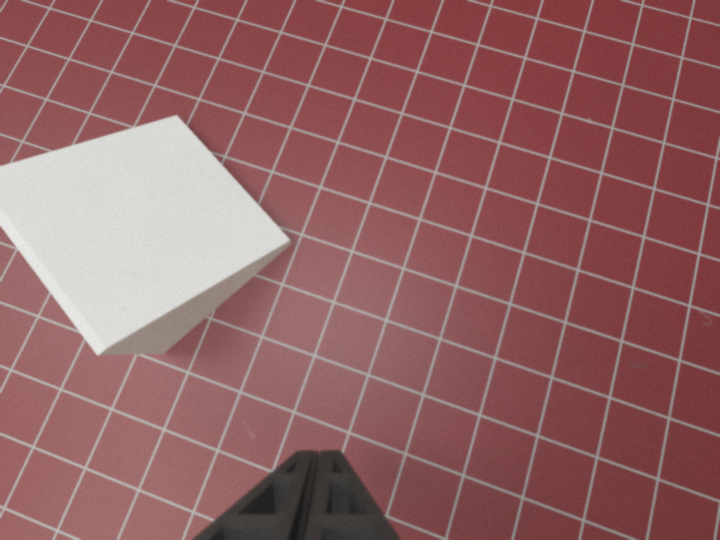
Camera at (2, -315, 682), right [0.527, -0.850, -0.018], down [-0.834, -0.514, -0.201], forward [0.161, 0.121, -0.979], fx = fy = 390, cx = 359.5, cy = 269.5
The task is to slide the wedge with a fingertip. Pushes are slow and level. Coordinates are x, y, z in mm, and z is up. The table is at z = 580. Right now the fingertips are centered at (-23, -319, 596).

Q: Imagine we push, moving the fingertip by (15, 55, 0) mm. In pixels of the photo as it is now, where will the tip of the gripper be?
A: (152, 266)

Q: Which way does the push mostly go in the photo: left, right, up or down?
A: up

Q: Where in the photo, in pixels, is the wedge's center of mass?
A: (137, 234)

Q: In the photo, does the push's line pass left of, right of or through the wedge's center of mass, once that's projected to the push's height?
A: Through it

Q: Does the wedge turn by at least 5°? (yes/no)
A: no
